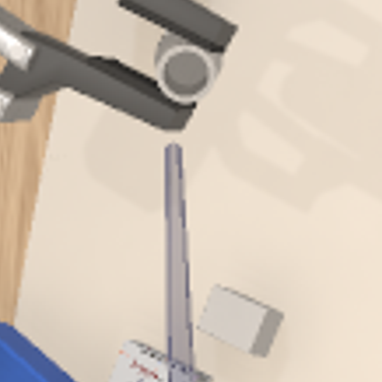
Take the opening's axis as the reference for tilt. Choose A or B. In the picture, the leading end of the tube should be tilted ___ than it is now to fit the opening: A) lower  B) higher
A
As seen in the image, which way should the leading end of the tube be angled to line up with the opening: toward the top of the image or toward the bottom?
bottom
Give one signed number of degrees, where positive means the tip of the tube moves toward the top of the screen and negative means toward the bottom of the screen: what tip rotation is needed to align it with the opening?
-9
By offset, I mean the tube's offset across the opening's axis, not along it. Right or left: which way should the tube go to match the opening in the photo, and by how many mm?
Right, 2.9 mm
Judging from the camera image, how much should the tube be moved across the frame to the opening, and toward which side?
2.9 mm toward the right
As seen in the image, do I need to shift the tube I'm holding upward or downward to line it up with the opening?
upward
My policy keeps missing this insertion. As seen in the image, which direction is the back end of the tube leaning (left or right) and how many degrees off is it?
Right, 2 degrees
